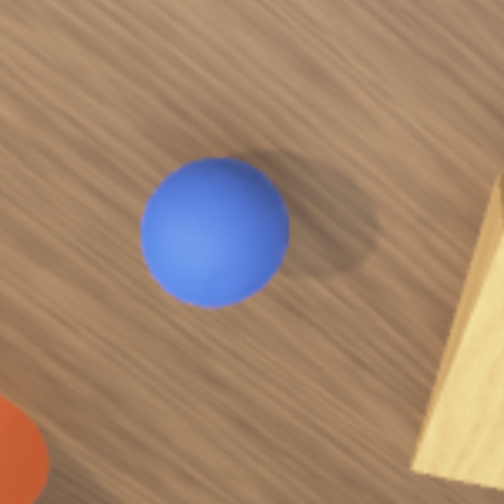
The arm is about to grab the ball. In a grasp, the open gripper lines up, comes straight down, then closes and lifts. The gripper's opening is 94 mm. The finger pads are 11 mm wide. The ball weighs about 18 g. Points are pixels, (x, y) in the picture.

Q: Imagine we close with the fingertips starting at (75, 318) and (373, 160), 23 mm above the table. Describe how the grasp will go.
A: It's held firmly, and lifts cleanly.
